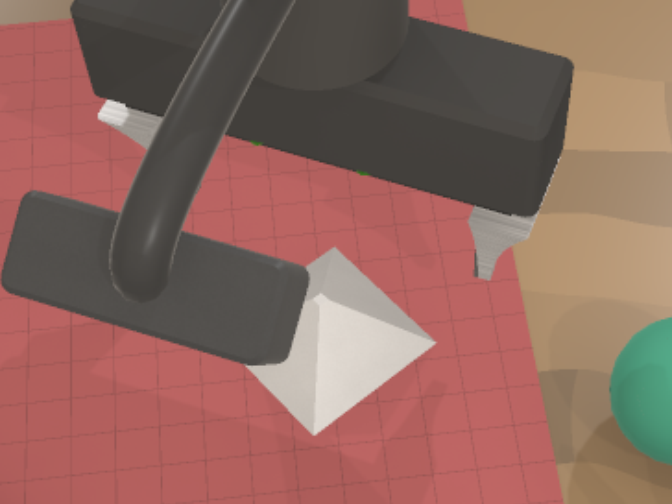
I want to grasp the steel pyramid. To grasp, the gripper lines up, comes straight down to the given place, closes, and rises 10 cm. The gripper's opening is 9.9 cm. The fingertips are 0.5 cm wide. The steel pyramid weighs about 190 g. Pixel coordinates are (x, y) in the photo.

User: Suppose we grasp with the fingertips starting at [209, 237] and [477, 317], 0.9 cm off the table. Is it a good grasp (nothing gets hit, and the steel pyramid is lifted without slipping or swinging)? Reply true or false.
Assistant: false
